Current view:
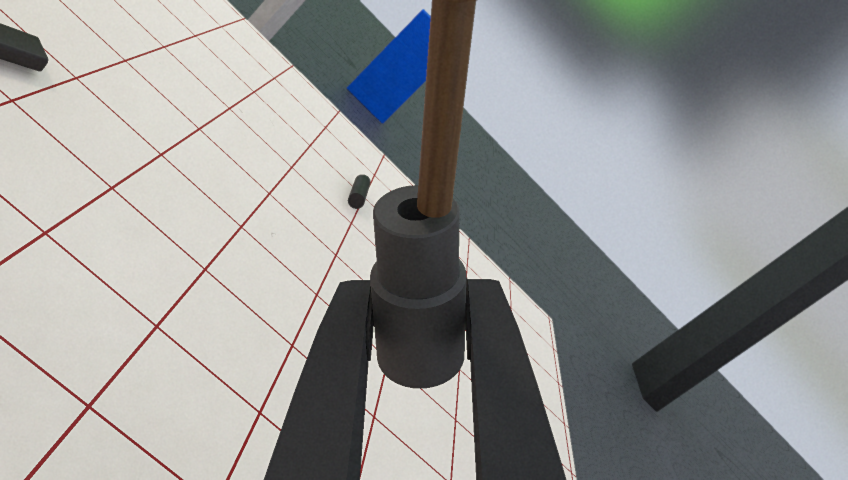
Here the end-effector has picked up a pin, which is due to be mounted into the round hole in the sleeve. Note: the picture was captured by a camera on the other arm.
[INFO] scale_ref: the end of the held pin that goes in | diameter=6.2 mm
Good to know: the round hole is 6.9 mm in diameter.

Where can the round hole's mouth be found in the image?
(416, 209)
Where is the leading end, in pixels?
(434, 205)
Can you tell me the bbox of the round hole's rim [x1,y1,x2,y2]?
[397, 197, 434, 220]
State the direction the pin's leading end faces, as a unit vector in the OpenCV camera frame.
[-0.06, 0.69, 0.72]
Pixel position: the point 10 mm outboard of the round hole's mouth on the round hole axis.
(414, 163)
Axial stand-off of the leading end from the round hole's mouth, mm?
1.8 mm
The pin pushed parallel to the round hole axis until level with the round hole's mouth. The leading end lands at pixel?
(434, 213)
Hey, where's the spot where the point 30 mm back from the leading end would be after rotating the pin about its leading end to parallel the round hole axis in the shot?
(432, 48)
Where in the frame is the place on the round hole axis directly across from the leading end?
(415, 201)
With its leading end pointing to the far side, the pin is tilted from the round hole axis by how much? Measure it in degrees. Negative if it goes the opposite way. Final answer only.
7
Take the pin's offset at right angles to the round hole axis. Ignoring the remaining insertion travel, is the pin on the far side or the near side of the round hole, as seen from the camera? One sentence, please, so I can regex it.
It is on the near side.
